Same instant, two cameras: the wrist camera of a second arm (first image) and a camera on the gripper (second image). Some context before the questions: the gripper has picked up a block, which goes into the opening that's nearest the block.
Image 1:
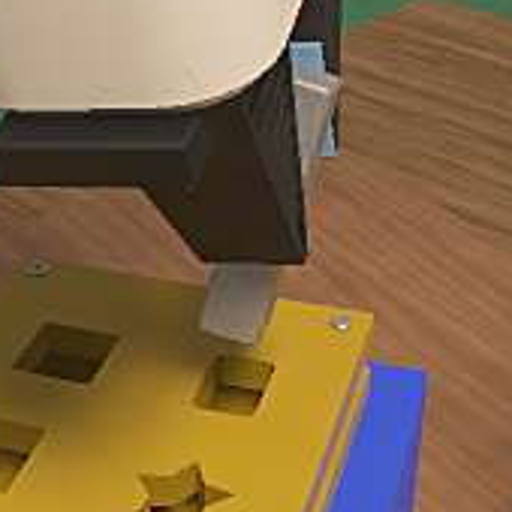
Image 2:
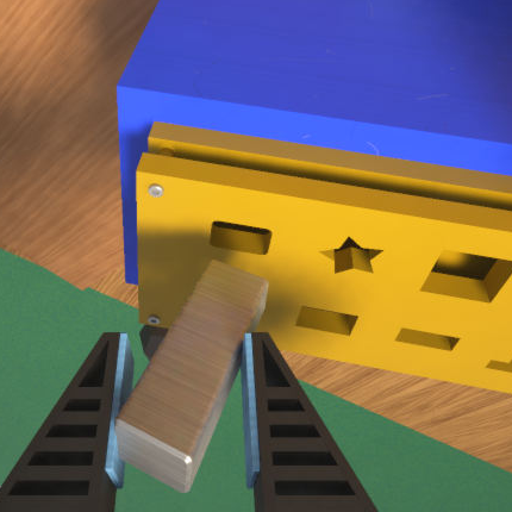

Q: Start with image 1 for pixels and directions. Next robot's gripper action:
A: Tilt the block's rear end 15.4° left and 12.4° to the near side, pivoting on its tip. Turn it 3.2° clockwise, as seen from its rear end. Move the block 0.08 cm to the far side. Then guide it straight in.

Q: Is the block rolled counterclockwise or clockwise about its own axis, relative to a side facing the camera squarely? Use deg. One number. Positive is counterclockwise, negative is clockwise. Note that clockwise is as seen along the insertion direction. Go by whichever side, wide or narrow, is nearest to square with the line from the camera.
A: -5.7
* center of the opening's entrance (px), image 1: (234, 384)
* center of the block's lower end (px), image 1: (234, 324)
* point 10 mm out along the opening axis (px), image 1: (234, 340)
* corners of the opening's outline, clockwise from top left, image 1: (217, 353), (277, 363), (252, 418), (189, 406)
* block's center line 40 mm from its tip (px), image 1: (297, 108)
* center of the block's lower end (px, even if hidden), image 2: (237, 283)
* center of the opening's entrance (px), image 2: (240, 238)
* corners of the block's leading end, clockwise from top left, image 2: (213, 259), (267, 279), (262, 307), (210, 286)
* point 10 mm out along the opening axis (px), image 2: (236, 269)
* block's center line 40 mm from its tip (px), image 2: (165, 428)
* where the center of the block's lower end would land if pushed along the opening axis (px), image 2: (242, 238)
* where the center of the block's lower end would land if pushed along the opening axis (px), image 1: (234, 387)

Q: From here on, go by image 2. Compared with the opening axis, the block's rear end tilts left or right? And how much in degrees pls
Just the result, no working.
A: left, 15.5°
